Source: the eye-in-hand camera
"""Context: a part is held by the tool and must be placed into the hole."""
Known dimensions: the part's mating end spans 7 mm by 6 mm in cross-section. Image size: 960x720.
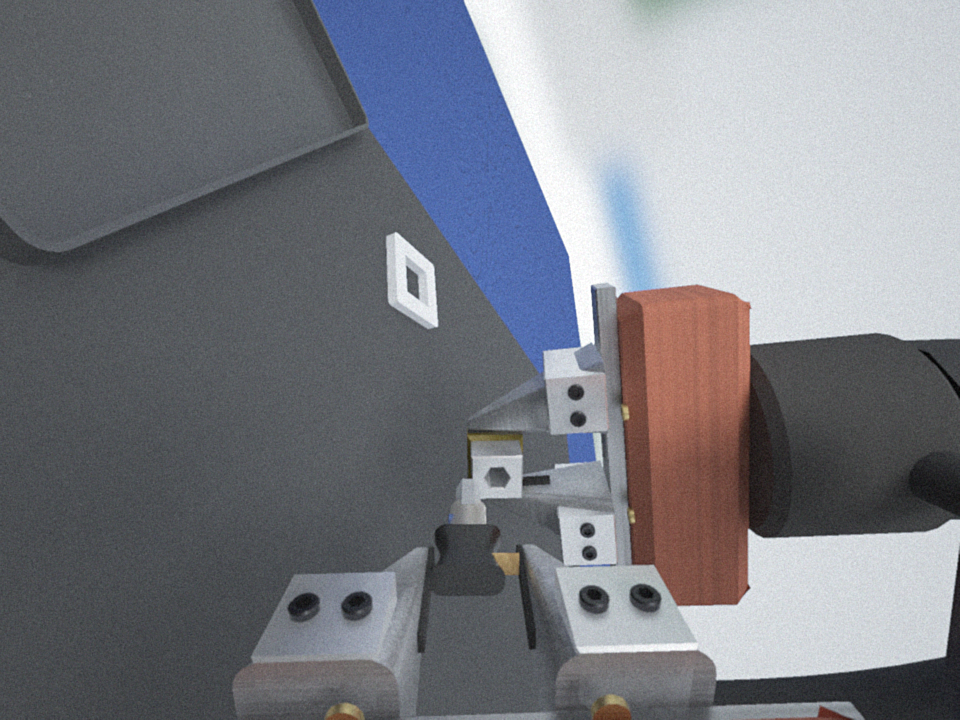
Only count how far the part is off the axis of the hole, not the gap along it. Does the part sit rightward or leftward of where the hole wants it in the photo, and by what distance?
Leftward, 8.8 mm

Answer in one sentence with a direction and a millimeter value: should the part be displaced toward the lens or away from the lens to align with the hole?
It should be displaced 0.9 mm away from the lens.

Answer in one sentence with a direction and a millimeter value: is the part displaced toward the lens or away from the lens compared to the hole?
It is displaced 0.9 mm toward the lens.
